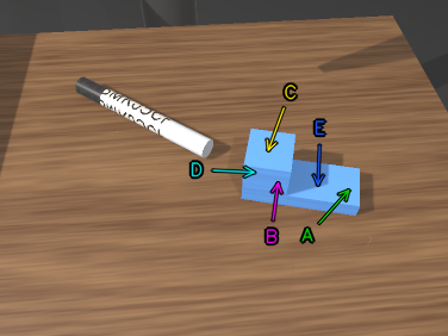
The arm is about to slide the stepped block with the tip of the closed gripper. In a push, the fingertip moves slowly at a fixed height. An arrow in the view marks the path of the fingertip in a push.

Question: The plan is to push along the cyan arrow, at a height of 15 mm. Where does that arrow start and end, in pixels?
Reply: From (212, 170) to (254, 172)

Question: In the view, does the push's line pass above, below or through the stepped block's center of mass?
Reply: Through it

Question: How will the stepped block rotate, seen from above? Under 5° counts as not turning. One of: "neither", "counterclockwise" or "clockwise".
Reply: neither
